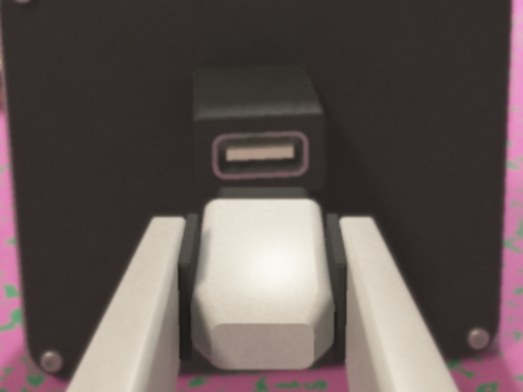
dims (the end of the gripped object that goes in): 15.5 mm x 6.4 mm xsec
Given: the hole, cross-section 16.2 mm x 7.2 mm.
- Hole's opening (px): (260, 155)
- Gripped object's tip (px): (262, 204)
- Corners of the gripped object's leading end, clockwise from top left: (216, 186), (308, 186), (308, 222), (216, 222)
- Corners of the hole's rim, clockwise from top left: (216, 138), (303, 135), (304, 171), (217, 175)
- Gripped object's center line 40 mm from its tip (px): (262, 324)
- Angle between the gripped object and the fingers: 0.0 degrees
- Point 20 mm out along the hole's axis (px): (268, 196)
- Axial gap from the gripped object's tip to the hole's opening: 17.9 mm
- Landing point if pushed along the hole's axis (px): (256, 166)

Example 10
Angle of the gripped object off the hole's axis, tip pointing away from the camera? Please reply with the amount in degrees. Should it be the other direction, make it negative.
1.3

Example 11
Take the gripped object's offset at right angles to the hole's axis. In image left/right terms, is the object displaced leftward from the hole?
Yes

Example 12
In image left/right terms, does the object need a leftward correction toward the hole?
No

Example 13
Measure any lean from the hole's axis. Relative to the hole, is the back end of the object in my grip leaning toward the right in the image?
No

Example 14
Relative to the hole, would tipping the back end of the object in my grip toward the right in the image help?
Yes
